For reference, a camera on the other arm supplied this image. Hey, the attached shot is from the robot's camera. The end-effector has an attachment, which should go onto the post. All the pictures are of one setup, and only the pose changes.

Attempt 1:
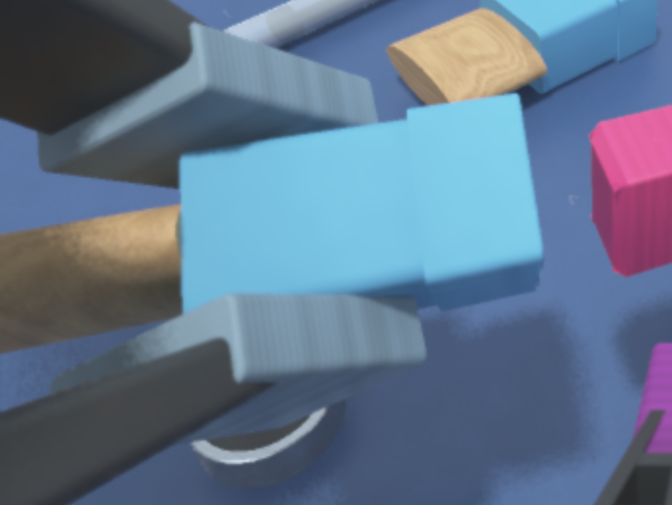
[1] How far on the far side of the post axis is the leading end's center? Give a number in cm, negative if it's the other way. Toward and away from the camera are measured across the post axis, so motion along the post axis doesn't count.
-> -0.7
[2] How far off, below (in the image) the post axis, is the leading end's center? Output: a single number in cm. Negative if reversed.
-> -0.4
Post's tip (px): (601, 204)

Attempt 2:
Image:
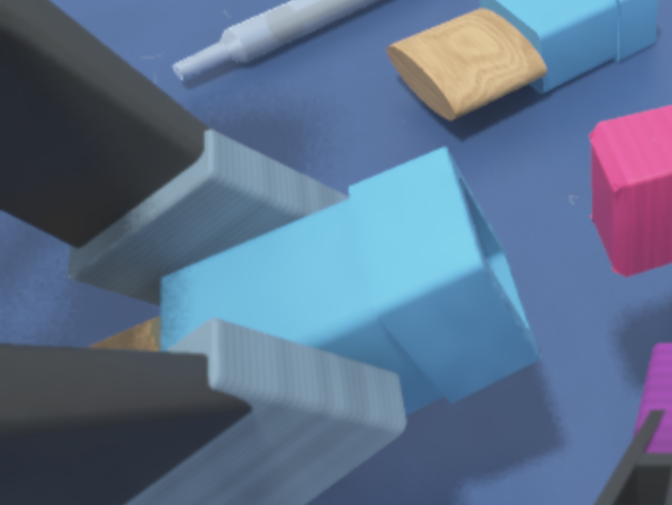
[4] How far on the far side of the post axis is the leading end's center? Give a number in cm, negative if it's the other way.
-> 0.4
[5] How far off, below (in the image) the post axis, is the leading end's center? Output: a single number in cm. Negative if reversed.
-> 0.3
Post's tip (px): (601, 204)
